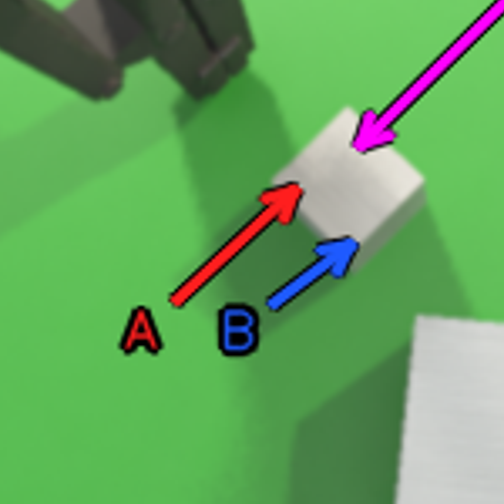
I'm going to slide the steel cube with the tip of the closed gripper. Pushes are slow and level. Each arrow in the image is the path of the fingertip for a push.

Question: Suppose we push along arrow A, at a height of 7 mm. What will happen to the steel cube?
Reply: It slides, and turns clockwise by about 25° (seen from above).
